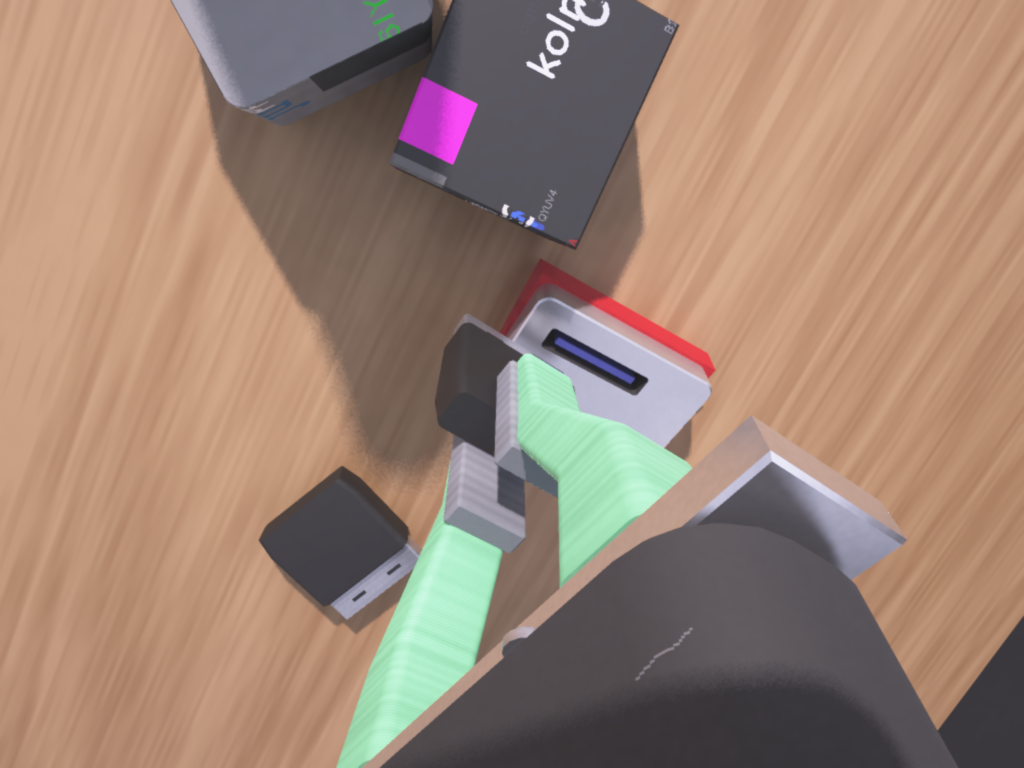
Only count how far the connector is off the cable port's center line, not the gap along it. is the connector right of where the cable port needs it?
no

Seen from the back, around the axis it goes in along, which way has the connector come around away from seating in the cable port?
Clockwise

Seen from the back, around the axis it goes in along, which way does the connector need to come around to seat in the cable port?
Counterclockwise

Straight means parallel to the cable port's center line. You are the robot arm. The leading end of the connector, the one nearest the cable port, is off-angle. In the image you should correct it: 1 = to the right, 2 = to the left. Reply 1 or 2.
1

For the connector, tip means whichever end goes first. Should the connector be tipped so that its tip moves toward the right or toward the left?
Its tip should move toward the right.

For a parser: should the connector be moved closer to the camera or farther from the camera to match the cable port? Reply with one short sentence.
It should be moved farther from the camera.

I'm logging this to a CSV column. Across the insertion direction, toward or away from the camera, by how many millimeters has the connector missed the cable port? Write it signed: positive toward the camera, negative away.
8.3
